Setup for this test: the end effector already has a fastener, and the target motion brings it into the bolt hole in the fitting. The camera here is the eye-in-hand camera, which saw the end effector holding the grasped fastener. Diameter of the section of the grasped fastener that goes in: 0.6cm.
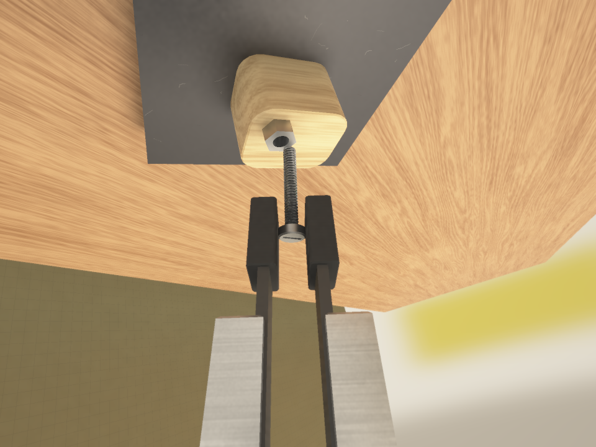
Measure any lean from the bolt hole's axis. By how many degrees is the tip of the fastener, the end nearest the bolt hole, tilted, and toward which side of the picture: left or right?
11.6° to the right
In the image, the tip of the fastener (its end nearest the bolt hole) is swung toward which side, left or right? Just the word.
right
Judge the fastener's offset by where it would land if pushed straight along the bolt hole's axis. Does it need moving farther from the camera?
No.
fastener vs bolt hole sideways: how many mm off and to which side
3 mm, right
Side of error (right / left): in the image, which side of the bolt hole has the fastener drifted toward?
Right
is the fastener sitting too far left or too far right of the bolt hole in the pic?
too far right
